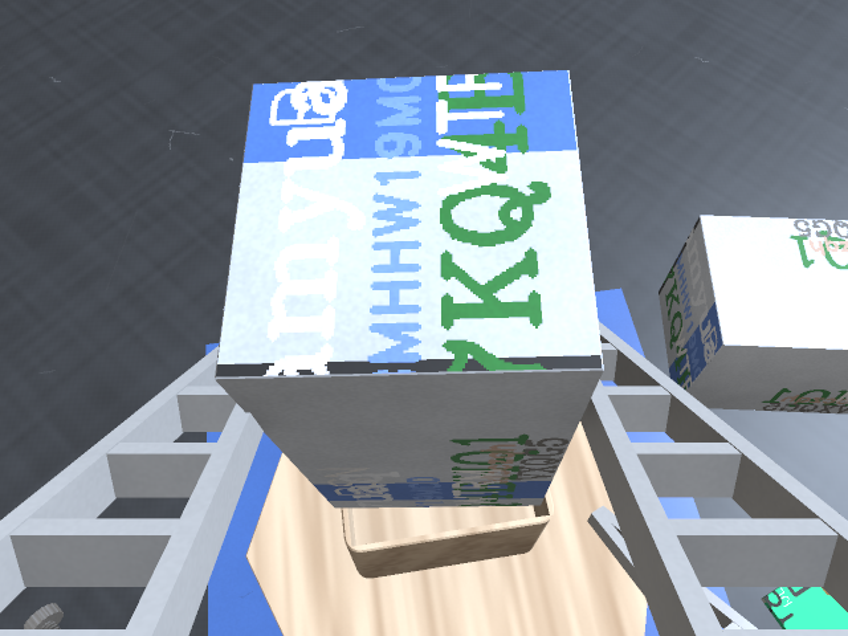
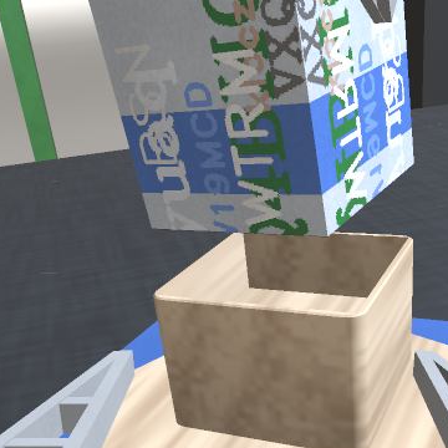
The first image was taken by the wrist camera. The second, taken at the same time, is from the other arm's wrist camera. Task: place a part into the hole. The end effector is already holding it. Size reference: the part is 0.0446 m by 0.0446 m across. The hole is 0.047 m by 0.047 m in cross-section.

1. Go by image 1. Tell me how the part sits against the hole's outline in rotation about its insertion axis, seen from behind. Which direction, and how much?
Clockwise, 9 degrees
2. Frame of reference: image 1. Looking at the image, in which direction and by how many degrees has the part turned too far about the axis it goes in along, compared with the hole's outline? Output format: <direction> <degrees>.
clockwise 9
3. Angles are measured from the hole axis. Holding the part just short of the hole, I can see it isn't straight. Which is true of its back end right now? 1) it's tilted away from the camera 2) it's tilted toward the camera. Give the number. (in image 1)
2
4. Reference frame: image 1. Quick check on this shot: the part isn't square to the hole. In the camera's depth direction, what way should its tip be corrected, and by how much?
Toward the camera, 4°
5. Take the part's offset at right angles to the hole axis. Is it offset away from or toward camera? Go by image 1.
Away
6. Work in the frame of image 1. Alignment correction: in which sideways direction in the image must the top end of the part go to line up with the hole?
Right
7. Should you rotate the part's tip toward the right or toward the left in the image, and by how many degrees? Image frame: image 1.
Toward the left, 3°
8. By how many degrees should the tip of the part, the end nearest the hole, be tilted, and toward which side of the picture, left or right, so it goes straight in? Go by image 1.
3° to the left
